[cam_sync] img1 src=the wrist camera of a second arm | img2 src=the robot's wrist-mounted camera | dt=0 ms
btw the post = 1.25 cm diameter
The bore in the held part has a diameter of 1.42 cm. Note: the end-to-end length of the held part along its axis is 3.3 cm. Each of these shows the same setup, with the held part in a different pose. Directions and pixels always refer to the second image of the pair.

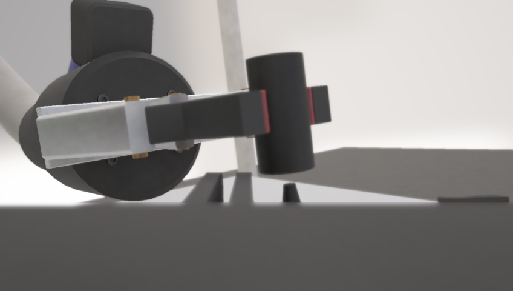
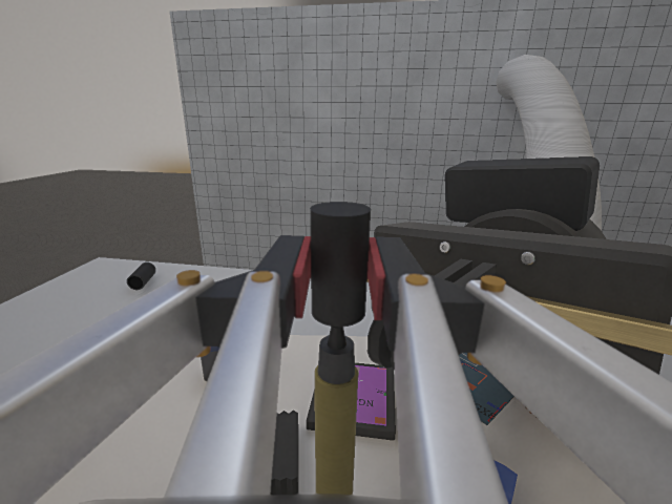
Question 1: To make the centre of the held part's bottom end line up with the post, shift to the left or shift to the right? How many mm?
left, 0.3 mm
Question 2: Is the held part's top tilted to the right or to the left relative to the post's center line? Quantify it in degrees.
0°
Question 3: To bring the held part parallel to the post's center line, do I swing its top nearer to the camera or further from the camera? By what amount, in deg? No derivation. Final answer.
0°
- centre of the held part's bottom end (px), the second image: [338, 312]
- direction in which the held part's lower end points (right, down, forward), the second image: [-0.01, 0.93, 0.37]

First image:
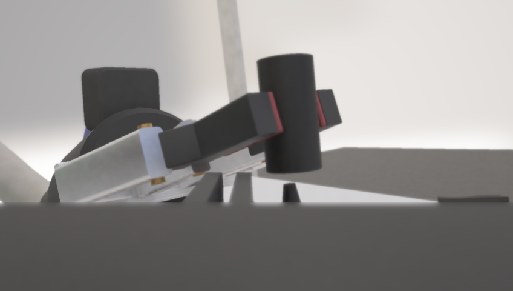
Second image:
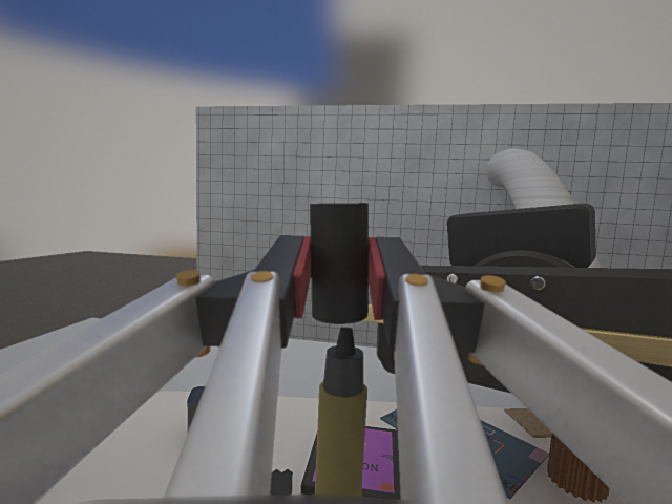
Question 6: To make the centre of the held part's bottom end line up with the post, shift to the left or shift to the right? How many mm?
right, 2.1 mm
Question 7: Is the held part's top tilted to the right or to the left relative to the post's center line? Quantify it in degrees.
left, 3°
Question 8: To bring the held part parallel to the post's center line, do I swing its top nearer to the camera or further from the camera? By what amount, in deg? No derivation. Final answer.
further, 1°
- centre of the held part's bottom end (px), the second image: [340, 315]
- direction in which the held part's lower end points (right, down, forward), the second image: [0.01, 0.99, 0.14]
